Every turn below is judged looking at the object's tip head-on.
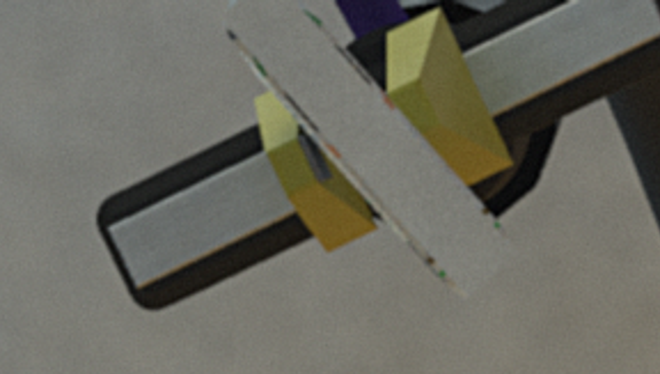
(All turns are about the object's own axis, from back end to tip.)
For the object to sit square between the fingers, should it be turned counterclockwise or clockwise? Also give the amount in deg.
Clockwise, 16°

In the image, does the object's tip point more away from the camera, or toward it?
Toward
